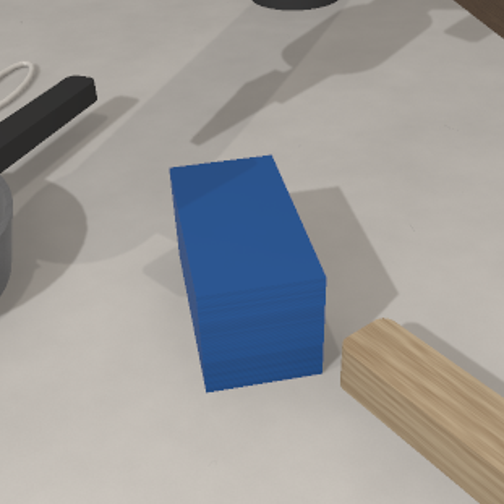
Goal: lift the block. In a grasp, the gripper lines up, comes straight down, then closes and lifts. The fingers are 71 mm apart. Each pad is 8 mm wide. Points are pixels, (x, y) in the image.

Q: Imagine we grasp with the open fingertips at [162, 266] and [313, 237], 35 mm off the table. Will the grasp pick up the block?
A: Yes.
